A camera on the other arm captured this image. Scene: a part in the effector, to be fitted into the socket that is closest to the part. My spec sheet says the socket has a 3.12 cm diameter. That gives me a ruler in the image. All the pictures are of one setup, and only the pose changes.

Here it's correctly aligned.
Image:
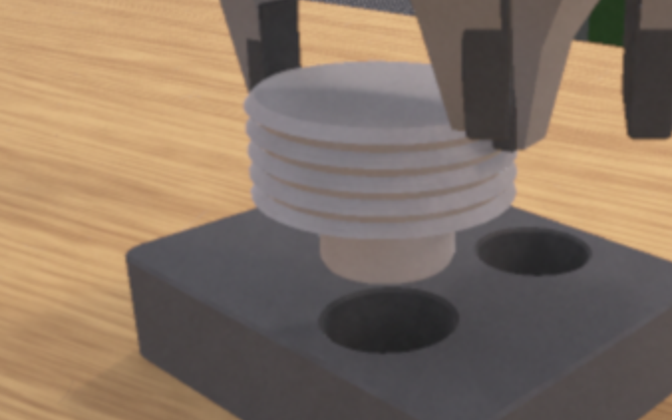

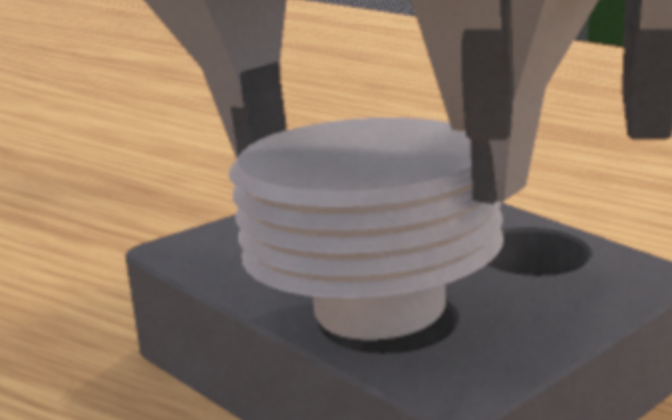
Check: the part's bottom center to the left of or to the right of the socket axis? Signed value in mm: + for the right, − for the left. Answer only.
-1.9

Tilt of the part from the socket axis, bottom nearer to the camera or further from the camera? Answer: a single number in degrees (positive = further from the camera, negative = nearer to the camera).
-2

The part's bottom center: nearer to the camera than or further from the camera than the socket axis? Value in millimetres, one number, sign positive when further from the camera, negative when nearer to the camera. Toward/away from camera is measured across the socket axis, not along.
-2.5

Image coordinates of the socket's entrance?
(389, 318)

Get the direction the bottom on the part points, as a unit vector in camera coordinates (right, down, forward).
[0.01, 0.91, 0.41]

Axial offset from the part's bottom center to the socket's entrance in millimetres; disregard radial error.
3.6 mm

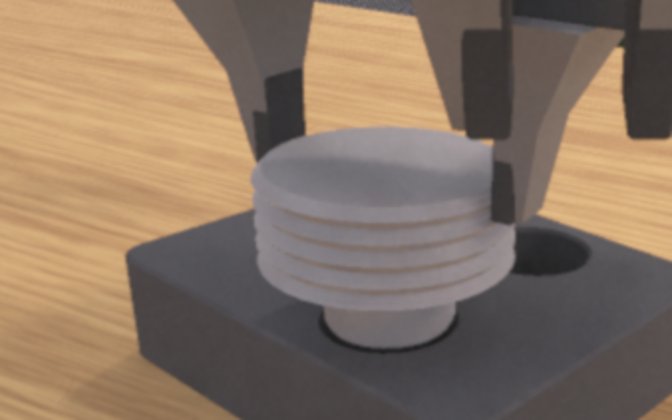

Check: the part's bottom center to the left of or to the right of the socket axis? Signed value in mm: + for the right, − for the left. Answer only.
+0.2

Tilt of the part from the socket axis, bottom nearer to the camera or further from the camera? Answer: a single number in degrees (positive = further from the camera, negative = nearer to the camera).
0

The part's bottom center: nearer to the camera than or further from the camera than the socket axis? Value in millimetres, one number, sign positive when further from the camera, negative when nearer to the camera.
-0.1

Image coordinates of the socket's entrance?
(389, 318)

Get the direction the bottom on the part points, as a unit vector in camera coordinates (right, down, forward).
[-0.05, 0.90, 0.43]

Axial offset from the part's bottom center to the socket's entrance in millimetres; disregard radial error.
0.2 mm

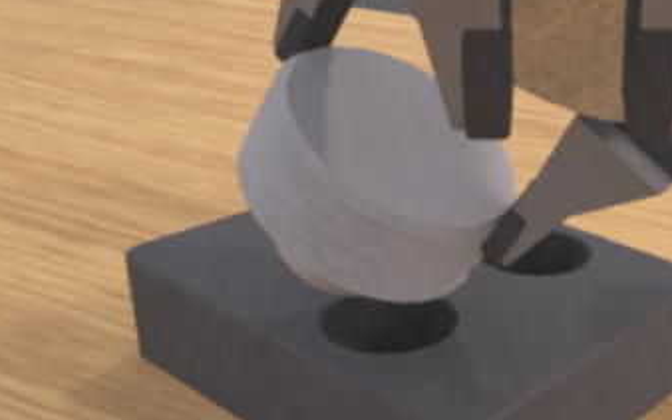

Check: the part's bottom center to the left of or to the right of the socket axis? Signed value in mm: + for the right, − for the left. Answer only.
-12.5

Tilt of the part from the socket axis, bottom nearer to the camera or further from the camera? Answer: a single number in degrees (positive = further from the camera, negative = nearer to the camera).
+22

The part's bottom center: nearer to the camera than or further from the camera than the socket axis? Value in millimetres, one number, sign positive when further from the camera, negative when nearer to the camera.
+8.7

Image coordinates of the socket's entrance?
(389, 318)

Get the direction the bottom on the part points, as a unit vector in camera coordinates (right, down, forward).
[-0.54, 0.63, 0.57]

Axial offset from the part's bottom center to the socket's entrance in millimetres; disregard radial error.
14.6 mm

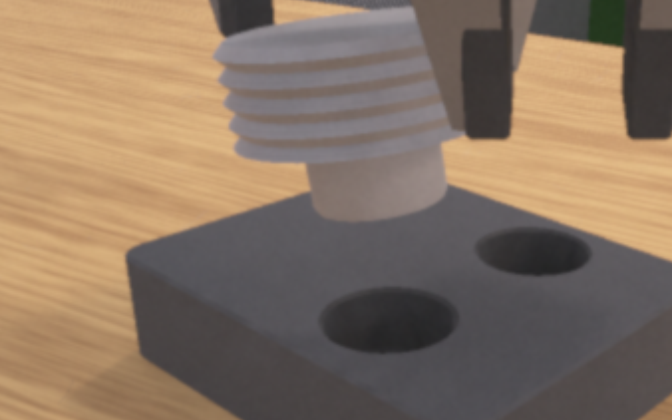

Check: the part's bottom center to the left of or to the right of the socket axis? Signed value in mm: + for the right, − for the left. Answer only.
-1.1

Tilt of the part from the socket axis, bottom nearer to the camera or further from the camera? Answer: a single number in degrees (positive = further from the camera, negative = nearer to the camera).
-5

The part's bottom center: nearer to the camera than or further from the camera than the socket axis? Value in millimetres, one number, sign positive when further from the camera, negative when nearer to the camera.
+2.0

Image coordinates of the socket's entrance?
(389, 318)

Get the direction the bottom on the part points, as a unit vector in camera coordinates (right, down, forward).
[0.10, 0.92, 0.37]

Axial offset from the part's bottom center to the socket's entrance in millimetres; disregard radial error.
29.3 mm

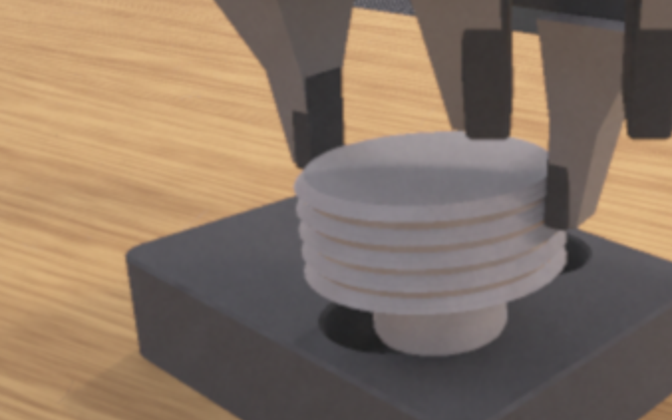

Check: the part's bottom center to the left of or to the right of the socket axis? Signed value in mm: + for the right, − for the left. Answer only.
+12.1

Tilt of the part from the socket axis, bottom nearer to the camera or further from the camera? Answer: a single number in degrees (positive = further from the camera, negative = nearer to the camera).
-3

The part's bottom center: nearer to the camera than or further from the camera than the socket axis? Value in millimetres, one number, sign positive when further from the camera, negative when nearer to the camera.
-8.0

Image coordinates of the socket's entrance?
(389, 318)

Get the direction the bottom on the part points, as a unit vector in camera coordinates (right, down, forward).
[0.01, 0.92, 0.40]

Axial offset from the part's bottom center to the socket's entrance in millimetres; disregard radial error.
2.1 mm

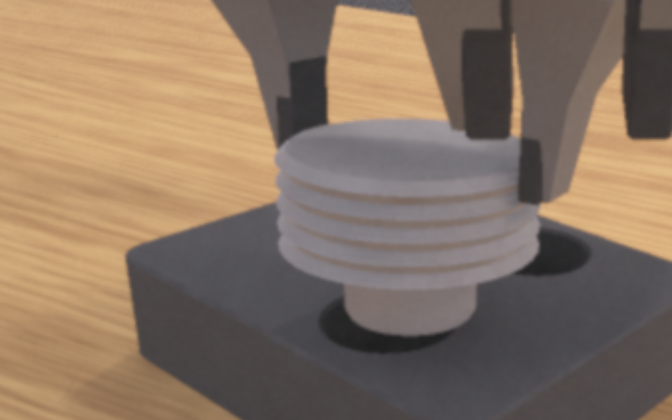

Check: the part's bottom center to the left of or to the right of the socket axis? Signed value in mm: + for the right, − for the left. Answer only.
+5.1

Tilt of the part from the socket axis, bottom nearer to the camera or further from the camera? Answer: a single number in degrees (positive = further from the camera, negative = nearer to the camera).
-4

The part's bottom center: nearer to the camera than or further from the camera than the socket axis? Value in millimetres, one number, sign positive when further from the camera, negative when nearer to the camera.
-3.4

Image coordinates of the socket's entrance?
(389, 318)

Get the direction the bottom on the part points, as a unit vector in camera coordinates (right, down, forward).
[-0.06, 0.93, 0.37]

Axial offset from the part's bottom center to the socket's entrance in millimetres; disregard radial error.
4.3 mm

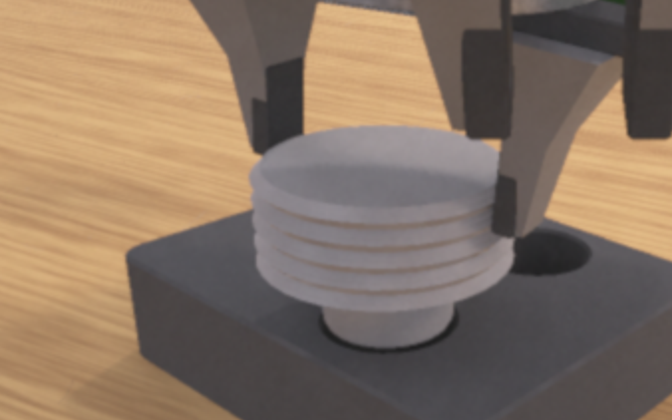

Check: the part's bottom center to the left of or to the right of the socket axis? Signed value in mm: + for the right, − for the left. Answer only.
-0.1

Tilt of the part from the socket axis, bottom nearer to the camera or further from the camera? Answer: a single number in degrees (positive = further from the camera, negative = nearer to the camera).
0

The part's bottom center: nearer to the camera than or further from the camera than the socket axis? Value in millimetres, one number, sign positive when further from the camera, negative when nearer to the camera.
+0.1

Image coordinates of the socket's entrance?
(389, 318)

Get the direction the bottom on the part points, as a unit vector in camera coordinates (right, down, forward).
[-0.05, 0.90, 0.44]

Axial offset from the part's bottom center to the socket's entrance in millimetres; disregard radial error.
0.4 mm
